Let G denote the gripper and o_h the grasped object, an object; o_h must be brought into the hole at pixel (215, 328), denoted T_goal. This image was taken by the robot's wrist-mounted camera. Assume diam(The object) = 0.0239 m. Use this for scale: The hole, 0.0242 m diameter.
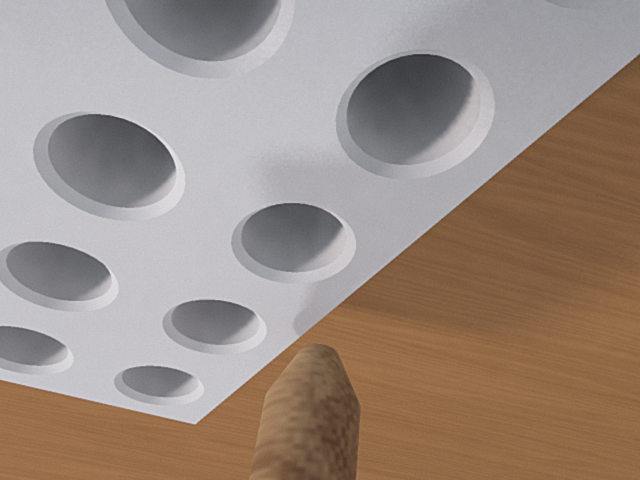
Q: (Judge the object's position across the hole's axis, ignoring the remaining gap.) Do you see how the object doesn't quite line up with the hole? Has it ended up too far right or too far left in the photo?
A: It's ended up too far right.
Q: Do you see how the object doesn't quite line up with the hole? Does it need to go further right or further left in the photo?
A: It needs to go further left.
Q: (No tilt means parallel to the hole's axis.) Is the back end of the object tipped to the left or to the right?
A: left
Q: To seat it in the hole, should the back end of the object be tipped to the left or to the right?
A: right
